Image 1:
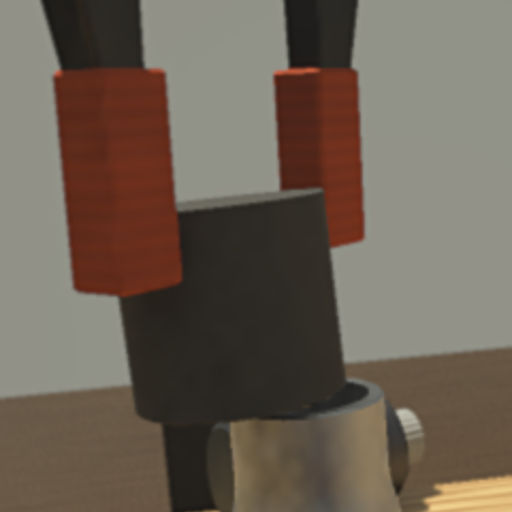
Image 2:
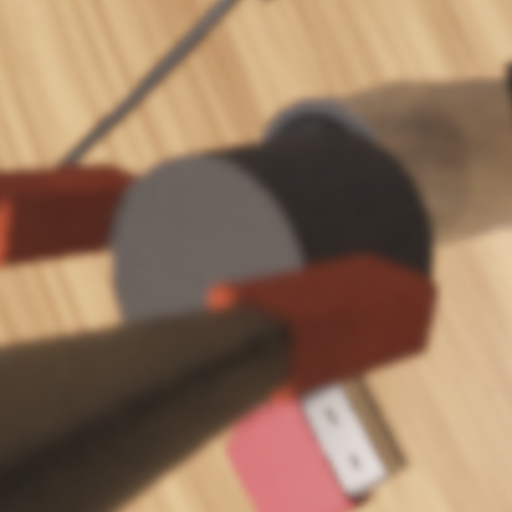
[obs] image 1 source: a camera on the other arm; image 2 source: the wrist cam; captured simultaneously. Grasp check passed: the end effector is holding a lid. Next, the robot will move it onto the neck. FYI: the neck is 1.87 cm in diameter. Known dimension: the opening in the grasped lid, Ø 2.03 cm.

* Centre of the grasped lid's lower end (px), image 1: [242, 396]
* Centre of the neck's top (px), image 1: [306, 395]
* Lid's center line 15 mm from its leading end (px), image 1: [225, 271]
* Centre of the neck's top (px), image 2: [314, 180]
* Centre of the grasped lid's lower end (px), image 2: [339, 241]
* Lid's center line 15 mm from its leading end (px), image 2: [254, 268]
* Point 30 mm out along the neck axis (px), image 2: [125, 208]
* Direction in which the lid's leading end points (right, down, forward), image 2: [0.43, -0.15, 0.89]
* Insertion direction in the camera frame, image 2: [0.42, -0.10, 0.90]
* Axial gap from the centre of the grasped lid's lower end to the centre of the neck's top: 1 mm
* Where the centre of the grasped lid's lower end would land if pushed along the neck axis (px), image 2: [343, 240]
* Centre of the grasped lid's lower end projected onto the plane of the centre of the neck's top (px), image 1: [243, 402]
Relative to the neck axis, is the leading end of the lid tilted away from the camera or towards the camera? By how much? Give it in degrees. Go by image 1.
1.5° towards
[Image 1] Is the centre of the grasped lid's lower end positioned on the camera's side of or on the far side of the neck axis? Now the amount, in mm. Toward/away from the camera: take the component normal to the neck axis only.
0 mm
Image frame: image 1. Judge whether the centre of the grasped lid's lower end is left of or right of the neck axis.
Left
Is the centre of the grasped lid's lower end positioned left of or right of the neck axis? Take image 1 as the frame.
Left
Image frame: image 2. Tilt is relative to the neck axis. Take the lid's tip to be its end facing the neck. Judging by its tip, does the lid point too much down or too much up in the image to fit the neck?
up
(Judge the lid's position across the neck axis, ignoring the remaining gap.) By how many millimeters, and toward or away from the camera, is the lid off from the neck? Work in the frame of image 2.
2 mm toward the camera.
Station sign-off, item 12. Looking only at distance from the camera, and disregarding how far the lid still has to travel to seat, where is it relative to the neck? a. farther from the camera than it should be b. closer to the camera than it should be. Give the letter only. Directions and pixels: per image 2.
b
